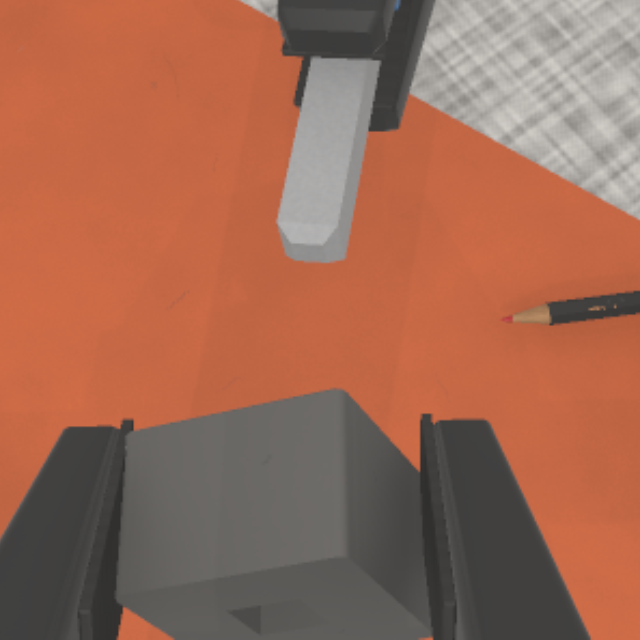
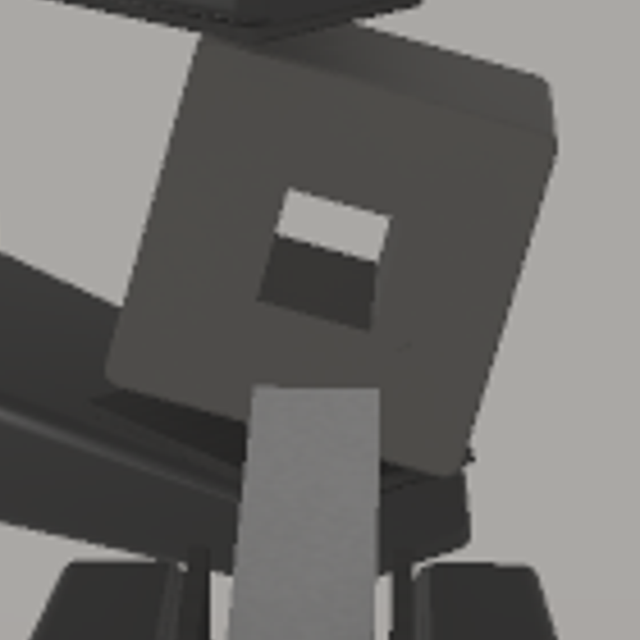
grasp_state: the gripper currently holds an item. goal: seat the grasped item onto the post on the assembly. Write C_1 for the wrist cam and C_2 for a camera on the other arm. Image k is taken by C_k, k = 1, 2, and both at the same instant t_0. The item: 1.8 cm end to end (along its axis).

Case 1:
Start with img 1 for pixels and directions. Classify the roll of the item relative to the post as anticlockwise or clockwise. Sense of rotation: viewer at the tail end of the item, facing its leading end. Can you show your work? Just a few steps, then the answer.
Across its leading end, its midline runs from (177, 477) to (388, 435)
Matched to the post, that would run from (166, 464) to (395, 448)
So it's rolled about 16° anticlockwise
Answer: anticlockwise
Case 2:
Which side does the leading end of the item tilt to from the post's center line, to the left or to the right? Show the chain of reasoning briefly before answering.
Leading end at (280, 456)
10 mm back along its center line: (279, 542)
If it were straight, that would be at (264, 541)
The difference has a component of 15.3 px to the right
At about 9.2 px/mm, that's 15.3 / 9.2 = 1.7 mm
Its tail end leans asin(1.7 / 10) = 10° that way, so its leading end points to the left
Answer: left
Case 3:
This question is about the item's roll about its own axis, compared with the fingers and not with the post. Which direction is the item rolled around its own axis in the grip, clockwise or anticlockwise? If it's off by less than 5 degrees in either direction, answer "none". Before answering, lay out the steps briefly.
Across its leading end, its midline runs from (177, 477) to (388, 435)
Square in the fingers, that would run from (164, 458) to (395, 454)
So it's rolled about 23° anticlockwise
Answer: anticlockwise
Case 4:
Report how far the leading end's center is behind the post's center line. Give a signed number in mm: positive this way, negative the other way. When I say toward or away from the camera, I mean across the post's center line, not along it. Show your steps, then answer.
Img 1: leading end at (280, 456), post at (308, 253)
Img 2: leading end at (329, 261), post at (317, 429)
Let g be the gap along the axis, d the offset away from img 1's camera, and s the offset to the right in img 1
s ≈ 1.3 mm
In img 1 it looks 23.0 mm out along the axis: 0.86 g + 0.51 d = 23.0
In img 2 it looks 0.1 mm across the axis (right is positive): 0.96 d + 0.29 s = 0.1
Solving: g = 26.9 mm, d = -0.3 mm
Answer: -0.3
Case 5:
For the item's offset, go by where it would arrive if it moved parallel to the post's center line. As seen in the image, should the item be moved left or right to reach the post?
Left
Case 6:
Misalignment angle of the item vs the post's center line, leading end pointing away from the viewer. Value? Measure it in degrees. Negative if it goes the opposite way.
+2
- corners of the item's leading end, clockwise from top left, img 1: (122, 431), (343, 385), (428, 479), (226, 517)
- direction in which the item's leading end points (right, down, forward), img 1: [-0.03, -0.80, 0.60]
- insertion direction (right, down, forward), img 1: [0.14, -0.80, 0.59]
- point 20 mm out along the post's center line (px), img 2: (327, 288)
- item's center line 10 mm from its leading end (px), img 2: (335, 224)
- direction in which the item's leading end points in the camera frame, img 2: [-0.01, 0.18, -0.98]
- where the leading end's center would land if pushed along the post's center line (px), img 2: (317, 448)
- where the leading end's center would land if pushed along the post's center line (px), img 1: (319, 253)
